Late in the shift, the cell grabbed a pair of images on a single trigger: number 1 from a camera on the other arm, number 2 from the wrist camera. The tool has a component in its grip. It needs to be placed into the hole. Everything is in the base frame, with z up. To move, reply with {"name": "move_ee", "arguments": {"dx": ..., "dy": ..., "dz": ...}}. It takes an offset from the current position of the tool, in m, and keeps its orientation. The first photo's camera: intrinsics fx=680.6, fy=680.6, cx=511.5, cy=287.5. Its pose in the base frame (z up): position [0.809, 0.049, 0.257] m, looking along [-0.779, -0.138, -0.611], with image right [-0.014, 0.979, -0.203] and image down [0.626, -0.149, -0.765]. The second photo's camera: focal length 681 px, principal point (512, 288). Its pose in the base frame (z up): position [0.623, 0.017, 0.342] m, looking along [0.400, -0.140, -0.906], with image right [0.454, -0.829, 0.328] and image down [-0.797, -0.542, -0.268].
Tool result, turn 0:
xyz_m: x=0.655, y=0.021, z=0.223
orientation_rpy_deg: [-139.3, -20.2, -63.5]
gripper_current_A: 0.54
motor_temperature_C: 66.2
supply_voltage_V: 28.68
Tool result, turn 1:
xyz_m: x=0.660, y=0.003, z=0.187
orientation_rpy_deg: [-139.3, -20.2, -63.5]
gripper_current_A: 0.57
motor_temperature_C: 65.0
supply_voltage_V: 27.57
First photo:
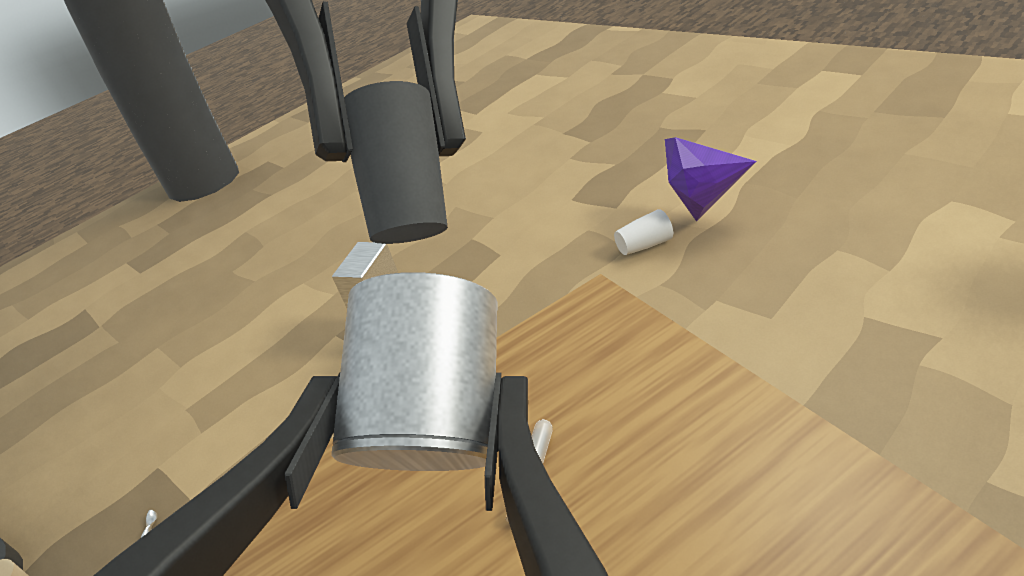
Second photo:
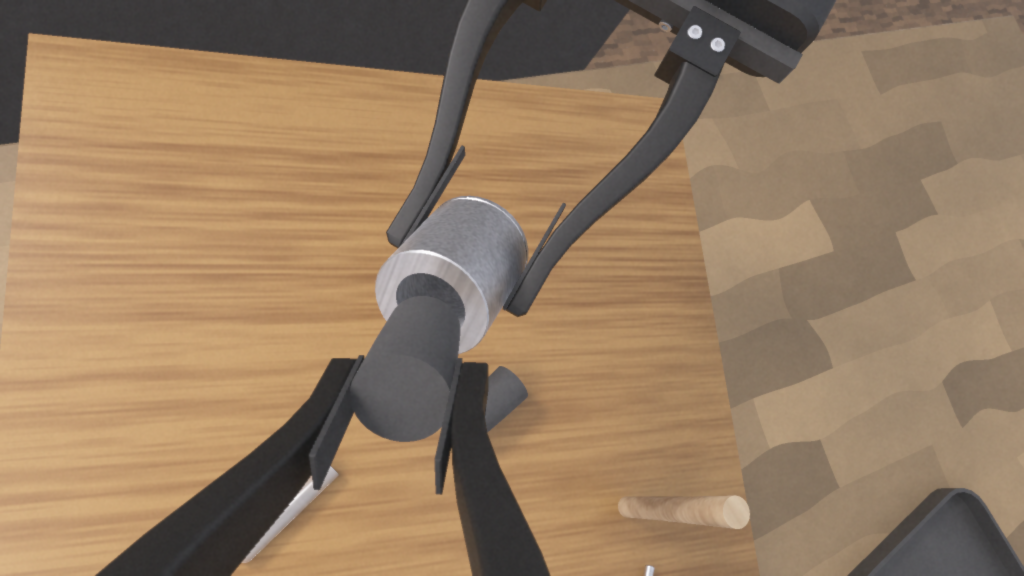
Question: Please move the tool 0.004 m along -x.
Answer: {"name": "move_ee", "arguments": {"dx": -0.004, "dy": 0.000, "dz": 0.000}}

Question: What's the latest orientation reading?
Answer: [-139.3, -20.2, -63.5]

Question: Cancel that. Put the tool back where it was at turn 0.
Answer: {"name": "move_ee", "arguments": {"dx": -0.005, "dy": 0.018, "dz": 0.036}}
